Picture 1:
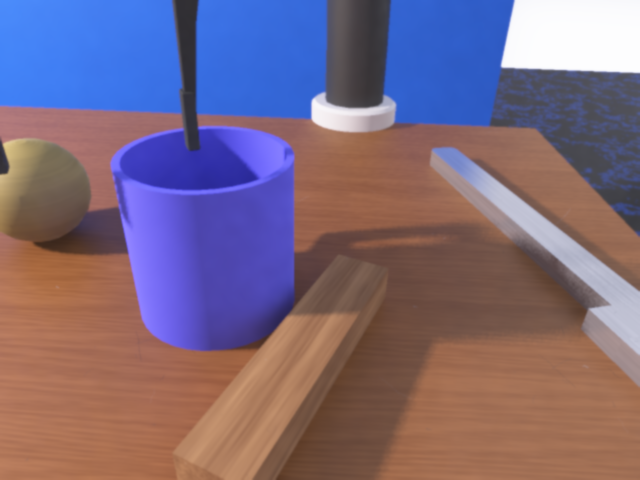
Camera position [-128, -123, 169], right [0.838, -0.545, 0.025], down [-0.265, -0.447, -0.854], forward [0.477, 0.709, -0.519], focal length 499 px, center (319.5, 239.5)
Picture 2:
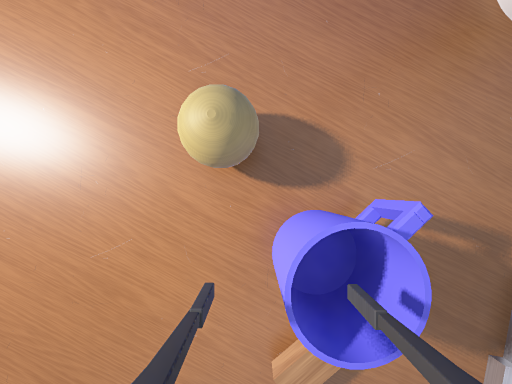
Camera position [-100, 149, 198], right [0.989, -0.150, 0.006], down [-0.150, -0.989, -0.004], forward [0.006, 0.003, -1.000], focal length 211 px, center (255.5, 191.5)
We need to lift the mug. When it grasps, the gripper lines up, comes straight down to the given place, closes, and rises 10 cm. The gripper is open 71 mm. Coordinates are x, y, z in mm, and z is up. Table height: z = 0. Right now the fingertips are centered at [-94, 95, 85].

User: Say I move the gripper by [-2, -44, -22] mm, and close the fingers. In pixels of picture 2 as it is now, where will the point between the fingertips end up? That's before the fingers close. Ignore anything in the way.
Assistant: [284, 343]

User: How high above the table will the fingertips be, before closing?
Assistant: 63 mm

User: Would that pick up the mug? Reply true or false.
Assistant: false

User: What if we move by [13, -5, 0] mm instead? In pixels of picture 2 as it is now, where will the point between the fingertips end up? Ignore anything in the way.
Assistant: [306, 296]

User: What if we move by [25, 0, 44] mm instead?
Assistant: [372, 342]

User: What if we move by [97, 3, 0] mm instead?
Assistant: [457, 256]

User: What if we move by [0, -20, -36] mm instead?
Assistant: [278, 295]

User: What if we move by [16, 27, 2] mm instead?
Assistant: [303, 237]

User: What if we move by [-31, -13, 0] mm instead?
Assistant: [227, 324]
